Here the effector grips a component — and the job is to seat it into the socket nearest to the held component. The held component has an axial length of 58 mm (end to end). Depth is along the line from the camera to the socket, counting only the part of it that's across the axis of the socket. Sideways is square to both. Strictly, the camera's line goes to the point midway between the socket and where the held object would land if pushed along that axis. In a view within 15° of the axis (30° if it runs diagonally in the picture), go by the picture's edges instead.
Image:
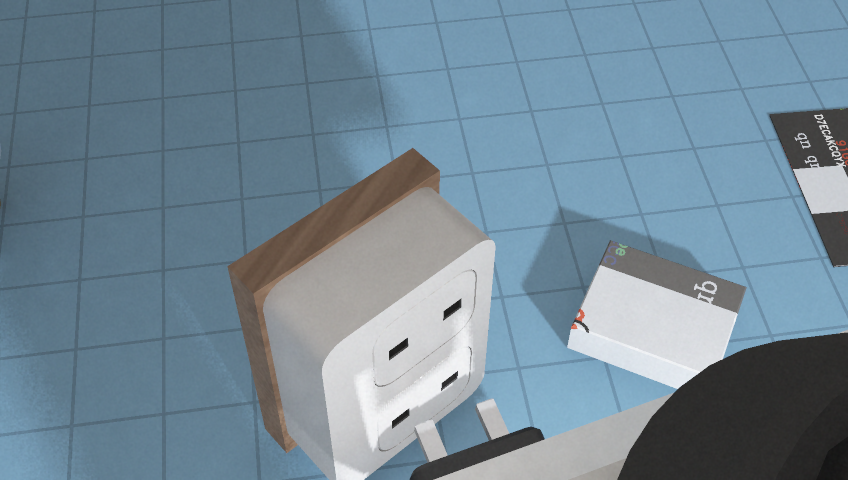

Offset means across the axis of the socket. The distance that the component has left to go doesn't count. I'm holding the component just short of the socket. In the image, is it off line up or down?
up
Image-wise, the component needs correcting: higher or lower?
Lower
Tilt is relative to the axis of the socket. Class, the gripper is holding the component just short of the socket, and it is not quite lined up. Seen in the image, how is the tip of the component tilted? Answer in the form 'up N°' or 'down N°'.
up 21°
